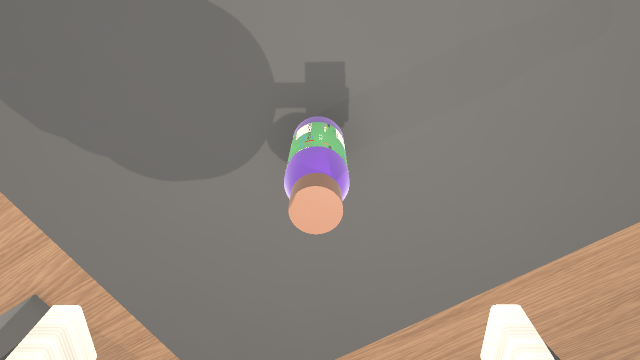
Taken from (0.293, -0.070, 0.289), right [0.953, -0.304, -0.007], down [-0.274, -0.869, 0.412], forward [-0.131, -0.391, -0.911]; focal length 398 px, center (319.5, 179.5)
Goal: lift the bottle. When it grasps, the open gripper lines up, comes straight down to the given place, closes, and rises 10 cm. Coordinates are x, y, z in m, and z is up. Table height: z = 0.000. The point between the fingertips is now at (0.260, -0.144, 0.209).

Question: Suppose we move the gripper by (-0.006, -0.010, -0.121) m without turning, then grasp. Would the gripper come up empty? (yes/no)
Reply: no
